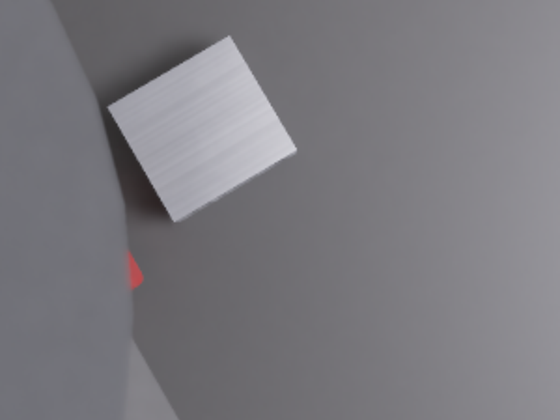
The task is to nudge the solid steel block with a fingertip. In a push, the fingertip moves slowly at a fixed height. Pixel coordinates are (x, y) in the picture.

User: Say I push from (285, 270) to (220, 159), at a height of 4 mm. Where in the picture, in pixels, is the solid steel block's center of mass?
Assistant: (204, 130)

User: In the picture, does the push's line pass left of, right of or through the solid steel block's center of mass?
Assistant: Through it

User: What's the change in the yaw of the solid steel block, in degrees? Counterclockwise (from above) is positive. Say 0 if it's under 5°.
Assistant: 0
